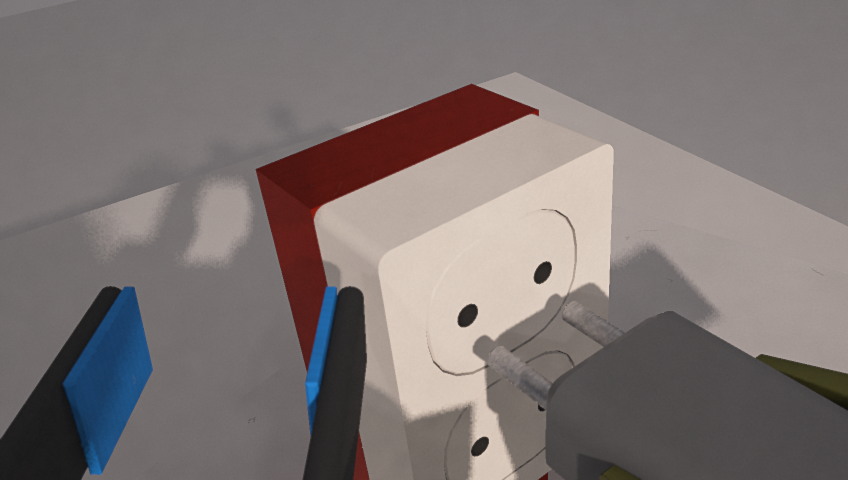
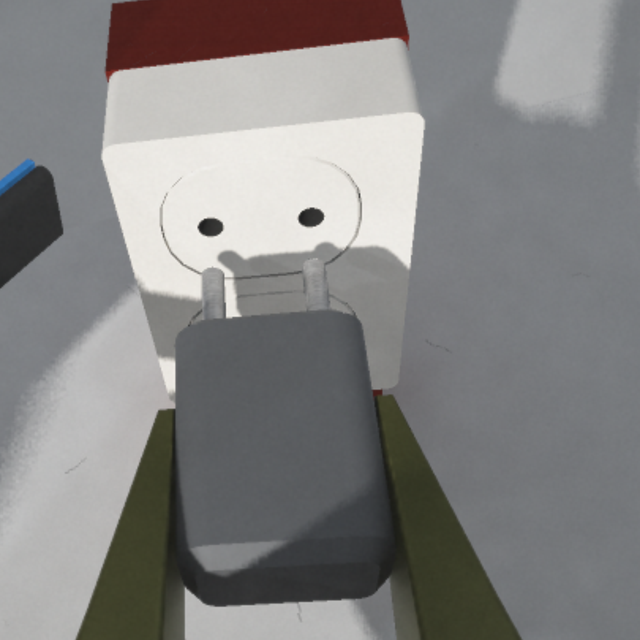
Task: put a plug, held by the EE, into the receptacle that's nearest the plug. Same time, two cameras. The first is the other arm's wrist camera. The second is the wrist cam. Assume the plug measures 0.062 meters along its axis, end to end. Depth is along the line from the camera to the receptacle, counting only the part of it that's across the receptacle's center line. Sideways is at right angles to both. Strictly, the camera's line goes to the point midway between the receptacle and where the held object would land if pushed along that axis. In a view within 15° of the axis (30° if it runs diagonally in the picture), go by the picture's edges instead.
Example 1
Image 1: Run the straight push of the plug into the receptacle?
Not yet. Shift the plug 3.2 mm up in the image and 3.6 mm toward the camera. Then guide it straight in.
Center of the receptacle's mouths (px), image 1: [506, 293]
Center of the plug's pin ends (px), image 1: [532, 331]
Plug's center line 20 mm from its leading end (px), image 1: [615, 389]
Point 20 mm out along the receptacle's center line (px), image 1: [584, 344]
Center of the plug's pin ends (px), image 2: [262, 268]
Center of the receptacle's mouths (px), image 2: [260, 222]
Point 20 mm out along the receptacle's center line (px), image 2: [265, 303]
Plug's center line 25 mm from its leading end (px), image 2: [271, 378]
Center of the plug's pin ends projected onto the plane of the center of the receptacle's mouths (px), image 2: [261, 240]
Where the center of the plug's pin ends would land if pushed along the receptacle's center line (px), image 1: [506, 314]

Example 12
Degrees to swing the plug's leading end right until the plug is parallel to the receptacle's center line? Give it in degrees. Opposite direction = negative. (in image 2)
1
